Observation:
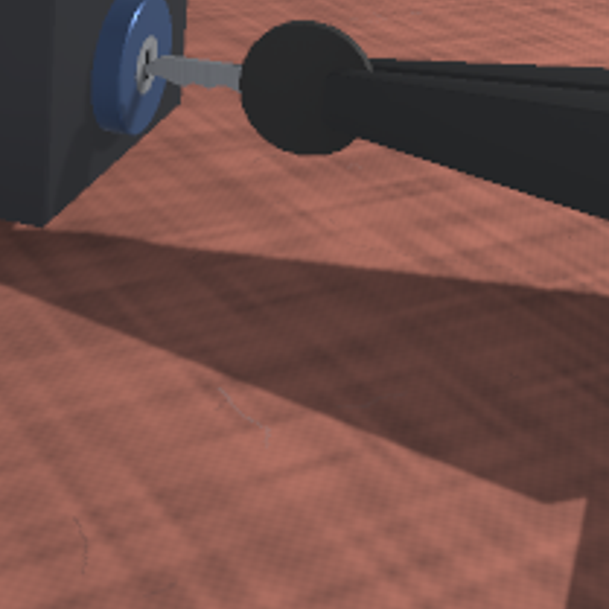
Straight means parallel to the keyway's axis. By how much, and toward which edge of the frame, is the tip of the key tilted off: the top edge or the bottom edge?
3° toward the bottom edge
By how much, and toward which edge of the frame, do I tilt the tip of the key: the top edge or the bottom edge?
3° toward the top edge
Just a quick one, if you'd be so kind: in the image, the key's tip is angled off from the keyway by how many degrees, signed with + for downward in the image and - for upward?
+3°
